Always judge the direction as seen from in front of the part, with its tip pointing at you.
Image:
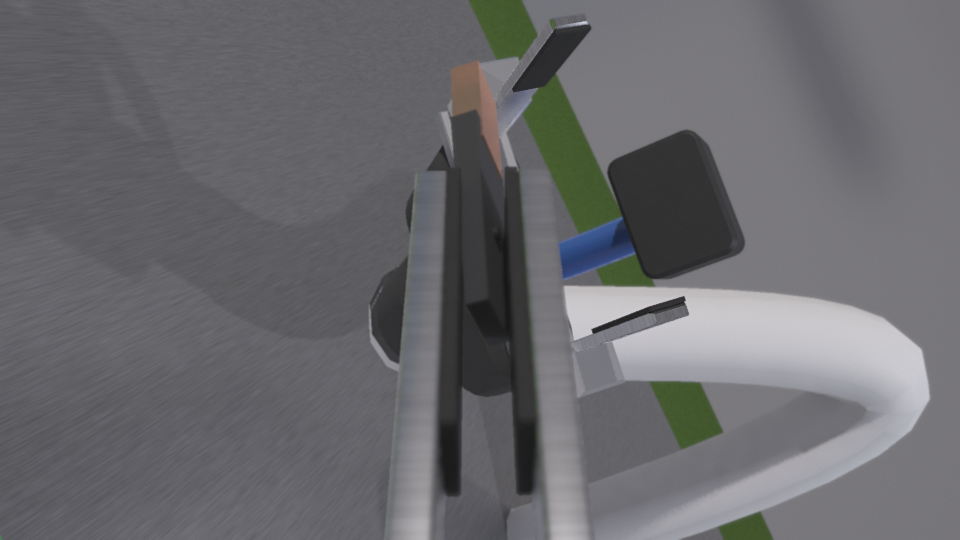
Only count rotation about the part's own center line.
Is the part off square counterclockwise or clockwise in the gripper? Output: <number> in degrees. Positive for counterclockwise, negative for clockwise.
-18

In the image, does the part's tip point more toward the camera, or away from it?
Away

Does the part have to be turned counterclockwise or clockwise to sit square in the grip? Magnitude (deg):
Counterclockwise, 18 degrees
